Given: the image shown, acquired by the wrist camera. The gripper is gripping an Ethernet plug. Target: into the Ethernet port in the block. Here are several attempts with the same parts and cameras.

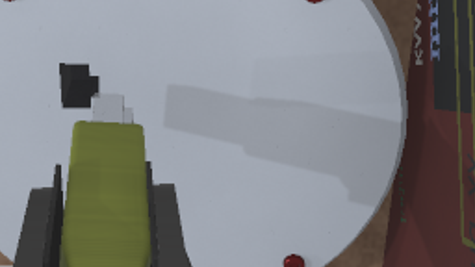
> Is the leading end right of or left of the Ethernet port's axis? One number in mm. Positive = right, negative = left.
9
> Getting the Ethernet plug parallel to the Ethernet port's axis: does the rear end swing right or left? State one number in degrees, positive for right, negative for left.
-5
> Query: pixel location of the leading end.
(107, 115)
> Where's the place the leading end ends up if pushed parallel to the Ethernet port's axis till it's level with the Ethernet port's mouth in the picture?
(112, 91)

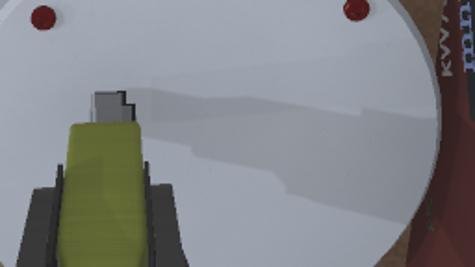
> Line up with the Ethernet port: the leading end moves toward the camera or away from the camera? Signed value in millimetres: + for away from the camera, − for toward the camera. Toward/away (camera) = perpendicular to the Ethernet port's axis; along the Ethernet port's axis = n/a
2
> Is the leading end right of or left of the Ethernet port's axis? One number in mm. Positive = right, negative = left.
-1
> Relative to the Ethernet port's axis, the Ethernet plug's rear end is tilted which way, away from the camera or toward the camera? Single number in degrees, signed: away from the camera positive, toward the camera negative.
0
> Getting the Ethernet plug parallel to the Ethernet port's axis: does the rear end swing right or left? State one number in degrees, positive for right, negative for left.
0
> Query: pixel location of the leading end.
(107, 115)
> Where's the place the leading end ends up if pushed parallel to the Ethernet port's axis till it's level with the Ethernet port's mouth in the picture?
(107, 105)

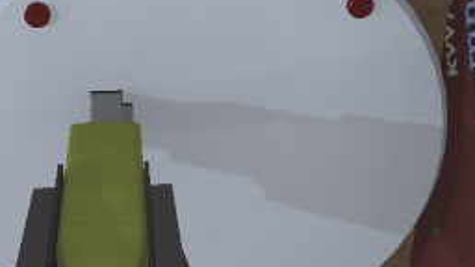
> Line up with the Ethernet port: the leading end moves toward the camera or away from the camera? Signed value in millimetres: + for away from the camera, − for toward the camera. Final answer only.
0
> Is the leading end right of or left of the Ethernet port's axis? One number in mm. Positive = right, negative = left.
0
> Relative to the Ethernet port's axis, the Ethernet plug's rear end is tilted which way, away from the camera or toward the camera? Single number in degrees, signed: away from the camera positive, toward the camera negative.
0
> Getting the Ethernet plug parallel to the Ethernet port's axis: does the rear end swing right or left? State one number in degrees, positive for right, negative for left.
0
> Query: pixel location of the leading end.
(107, 115)
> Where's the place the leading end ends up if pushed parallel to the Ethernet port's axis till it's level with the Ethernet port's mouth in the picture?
(107, 114)

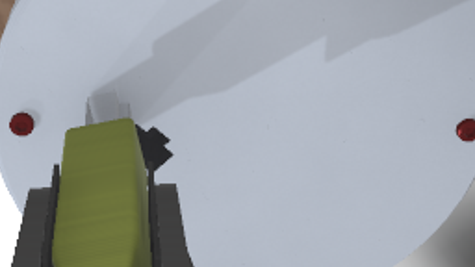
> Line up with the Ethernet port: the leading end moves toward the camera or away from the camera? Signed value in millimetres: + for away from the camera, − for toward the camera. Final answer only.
9
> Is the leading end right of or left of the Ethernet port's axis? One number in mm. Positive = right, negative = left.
-8
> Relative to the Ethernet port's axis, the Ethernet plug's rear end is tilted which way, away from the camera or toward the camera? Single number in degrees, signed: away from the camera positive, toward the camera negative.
0
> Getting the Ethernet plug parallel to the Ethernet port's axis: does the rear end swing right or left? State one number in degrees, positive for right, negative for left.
0
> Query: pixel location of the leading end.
(107, 115)
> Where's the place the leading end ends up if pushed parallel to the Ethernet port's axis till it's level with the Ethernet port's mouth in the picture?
(107, 114)

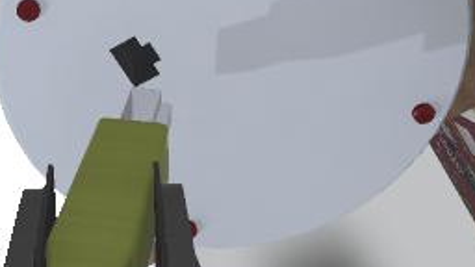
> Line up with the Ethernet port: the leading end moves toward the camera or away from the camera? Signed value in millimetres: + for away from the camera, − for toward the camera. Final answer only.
-4
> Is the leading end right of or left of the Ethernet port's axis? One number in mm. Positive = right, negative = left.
2
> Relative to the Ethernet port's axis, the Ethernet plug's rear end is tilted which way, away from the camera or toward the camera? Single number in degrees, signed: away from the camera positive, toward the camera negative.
1
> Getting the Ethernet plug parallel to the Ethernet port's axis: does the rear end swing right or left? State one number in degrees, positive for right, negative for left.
13
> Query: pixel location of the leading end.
(147, 110)
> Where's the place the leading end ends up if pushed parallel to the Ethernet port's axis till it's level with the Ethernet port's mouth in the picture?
(143, 75)

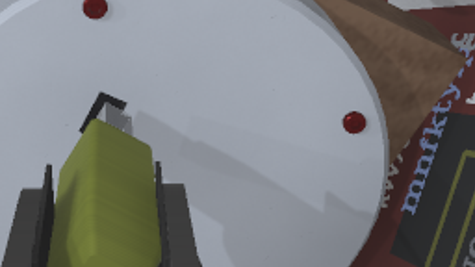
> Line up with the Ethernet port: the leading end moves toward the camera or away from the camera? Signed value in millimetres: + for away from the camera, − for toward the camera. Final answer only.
2
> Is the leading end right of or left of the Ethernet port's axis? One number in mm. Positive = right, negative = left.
1
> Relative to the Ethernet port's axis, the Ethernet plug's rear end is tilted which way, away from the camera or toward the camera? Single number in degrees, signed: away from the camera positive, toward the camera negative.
-6
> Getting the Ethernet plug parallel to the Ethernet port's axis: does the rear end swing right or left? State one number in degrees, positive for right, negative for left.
0
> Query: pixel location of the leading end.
(106, 128)
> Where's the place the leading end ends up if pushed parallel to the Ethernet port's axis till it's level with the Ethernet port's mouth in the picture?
(106, 111)

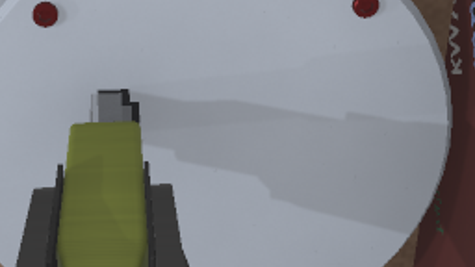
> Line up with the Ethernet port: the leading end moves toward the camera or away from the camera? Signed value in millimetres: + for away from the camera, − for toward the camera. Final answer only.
0
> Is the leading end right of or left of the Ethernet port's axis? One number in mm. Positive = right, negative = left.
-2
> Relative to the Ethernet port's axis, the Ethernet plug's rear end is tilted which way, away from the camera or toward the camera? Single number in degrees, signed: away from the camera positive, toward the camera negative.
0
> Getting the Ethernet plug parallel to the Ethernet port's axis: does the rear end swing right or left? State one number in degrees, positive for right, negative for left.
0
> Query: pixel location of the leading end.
(107, 115)
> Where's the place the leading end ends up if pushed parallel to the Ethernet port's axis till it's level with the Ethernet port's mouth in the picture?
(107, 112)

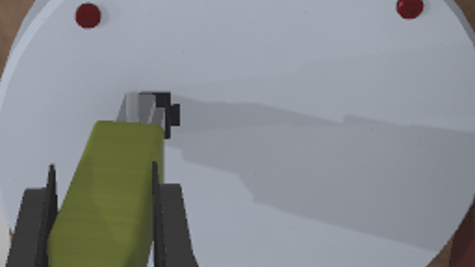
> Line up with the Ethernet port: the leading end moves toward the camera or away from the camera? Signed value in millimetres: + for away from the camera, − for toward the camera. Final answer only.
1
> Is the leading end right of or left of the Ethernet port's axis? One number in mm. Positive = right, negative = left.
-3
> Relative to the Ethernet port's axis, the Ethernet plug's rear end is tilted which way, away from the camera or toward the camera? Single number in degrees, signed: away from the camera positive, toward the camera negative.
0
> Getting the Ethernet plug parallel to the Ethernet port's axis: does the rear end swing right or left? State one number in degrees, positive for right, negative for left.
11
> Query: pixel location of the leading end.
(141, 115)
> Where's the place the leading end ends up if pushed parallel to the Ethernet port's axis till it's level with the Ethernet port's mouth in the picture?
(141, 113)
